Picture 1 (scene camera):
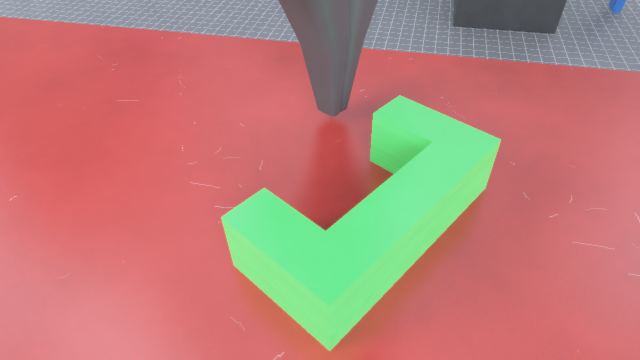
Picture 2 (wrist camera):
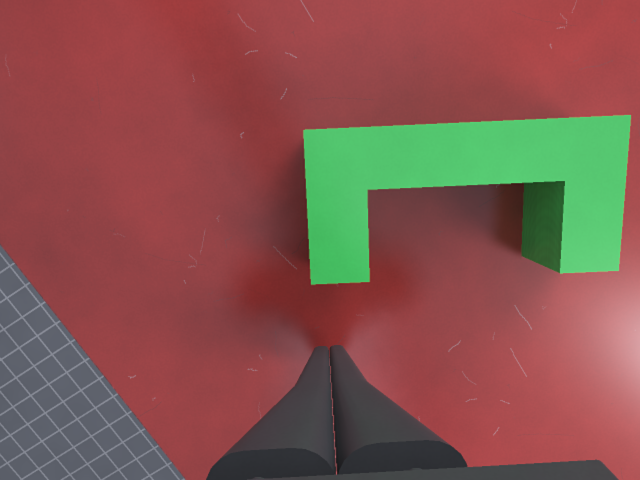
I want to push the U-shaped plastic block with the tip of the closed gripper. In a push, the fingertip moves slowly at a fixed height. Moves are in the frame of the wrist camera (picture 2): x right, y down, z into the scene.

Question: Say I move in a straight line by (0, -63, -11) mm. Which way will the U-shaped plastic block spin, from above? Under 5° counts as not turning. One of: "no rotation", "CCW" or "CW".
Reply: CW

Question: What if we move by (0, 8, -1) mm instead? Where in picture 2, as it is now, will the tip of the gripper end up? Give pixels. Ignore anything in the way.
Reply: (329, 380)

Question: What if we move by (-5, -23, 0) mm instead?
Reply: (316, 304)

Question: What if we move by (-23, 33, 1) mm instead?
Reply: (275, 438)

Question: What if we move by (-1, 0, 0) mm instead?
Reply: (326, 358)
